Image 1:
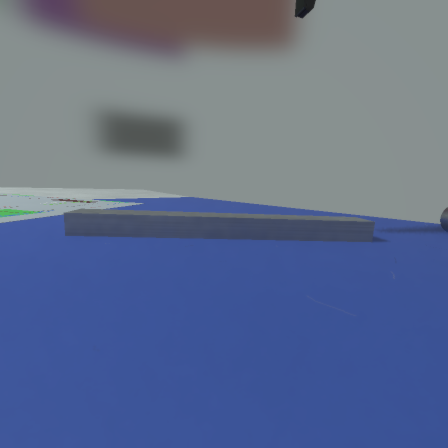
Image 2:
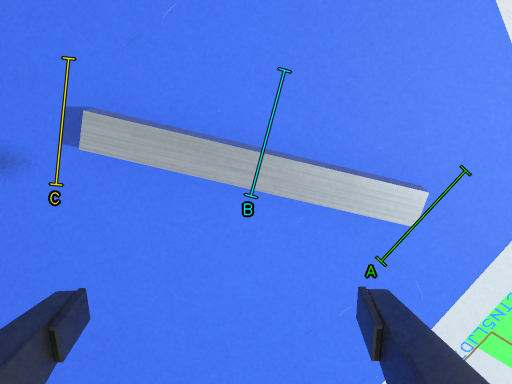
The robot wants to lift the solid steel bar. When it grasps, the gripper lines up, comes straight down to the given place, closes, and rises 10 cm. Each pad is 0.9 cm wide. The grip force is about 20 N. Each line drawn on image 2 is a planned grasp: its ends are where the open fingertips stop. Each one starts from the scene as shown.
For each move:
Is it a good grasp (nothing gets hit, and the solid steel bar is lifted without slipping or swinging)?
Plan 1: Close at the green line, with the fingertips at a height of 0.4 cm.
No.
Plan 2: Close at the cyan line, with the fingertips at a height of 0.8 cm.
Yes.
